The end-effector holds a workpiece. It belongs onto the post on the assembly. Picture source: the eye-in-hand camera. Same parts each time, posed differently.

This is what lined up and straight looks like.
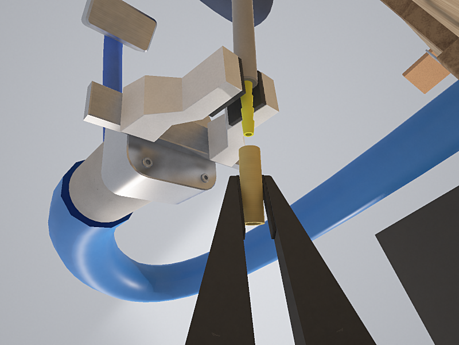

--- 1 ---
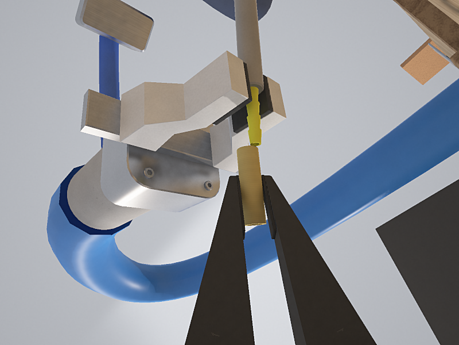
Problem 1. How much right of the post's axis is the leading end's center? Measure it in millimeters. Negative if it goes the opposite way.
-3.3
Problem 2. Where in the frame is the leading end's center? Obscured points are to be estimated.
(247, 149)
